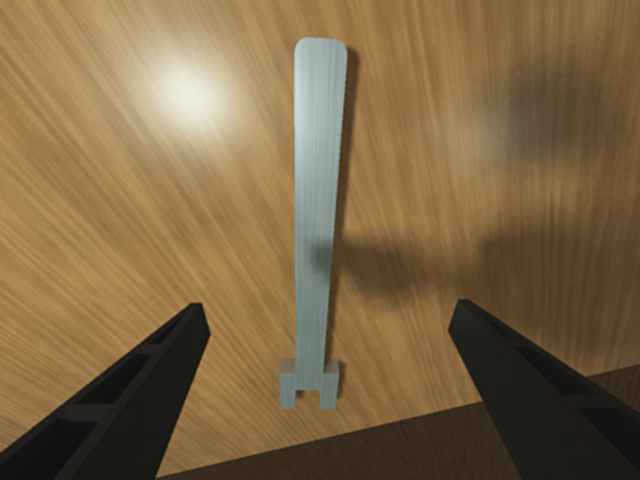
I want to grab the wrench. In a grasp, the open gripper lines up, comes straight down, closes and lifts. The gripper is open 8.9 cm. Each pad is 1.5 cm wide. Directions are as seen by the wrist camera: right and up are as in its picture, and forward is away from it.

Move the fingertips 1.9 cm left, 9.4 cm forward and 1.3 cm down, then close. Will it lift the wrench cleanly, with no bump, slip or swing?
Yes.

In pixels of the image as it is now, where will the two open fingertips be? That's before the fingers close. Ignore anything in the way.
(238, 296) and (359, 294)

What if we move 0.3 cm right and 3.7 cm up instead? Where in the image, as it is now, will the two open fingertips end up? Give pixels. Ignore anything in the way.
(215, 217) and (461, 215)
